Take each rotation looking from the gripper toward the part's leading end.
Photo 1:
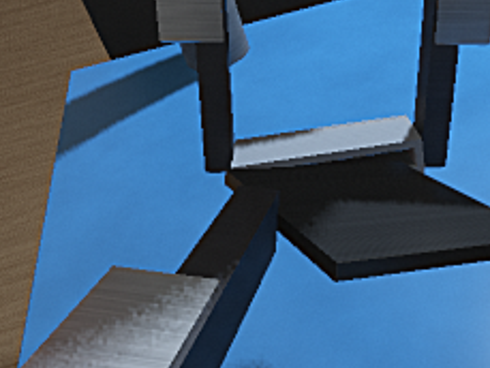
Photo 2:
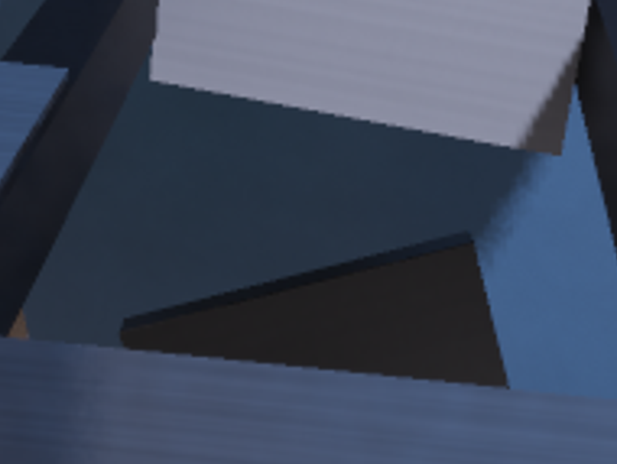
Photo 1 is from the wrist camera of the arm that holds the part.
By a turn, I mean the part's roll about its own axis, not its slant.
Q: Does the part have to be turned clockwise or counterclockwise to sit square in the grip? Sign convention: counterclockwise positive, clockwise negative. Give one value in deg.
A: -2.1
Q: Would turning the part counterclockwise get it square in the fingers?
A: no
